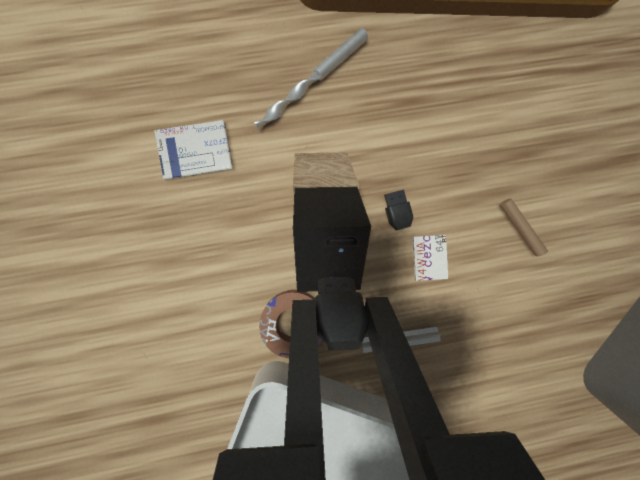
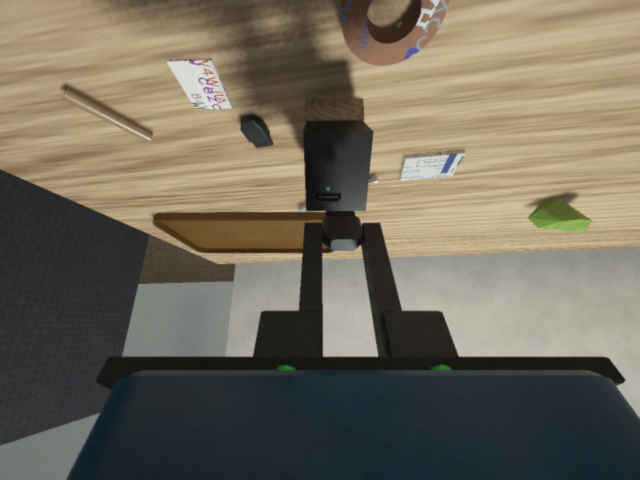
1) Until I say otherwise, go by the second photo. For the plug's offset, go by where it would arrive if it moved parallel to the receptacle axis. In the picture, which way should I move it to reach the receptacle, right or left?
left
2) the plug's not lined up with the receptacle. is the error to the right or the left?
to the right
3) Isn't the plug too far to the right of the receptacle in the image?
Yes
